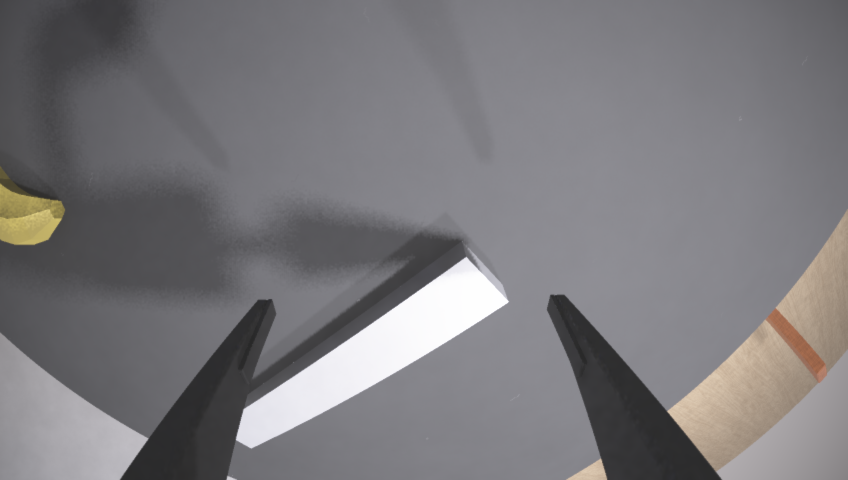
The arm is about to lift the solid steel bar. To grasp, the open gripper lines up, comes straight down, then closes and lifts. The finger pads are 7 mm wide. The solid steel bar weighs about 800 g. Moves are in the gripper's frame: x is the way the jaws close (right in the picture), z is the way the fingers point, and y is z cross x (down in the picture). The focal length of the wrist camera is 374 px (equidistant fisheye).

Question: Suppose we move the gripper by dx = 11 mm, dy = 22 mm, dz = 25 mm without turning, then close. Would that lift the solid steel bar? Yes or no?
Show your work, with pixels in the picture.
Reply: Open fingertips: [322, 309] and [544, 303]
Their height above the table: 16 mm
Way in: clear.
Between the pads: nothing. They close 2 mm short of it.
Answer: No

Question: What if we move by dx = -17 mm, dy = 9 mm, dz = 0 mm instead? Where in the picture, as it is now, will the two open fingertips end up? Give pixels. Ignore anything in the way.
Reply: [242, 322] and [503, 322]

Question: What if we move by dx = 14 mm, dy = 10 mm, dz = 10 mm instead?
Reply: [319, 310] and [566, 303]

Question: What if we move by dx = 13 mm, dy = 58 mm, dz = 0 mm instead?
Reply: [331, 400] and [547, 392]

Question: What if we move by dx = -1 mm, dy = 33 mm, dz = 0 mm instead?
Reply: [291, 364] and [531, 360]
